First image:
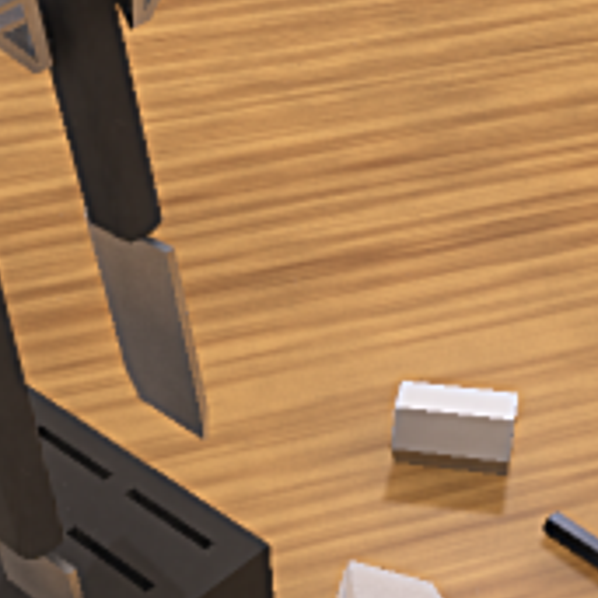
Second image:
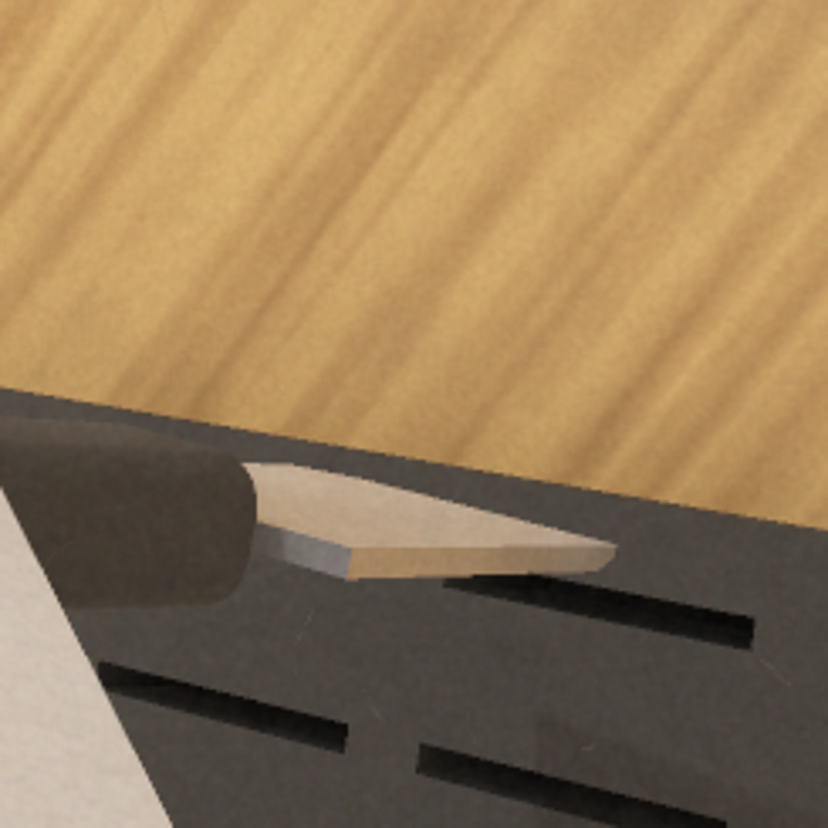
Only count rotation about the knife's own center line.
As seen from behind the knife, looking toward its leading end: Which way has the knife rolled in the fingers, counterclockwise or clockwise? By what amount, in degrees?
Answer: counterclockwise, 20.6°

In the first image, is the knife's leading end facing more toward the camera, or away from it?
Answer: away

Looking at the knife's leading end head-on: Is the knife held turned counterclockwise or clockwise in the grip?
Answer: clockwise
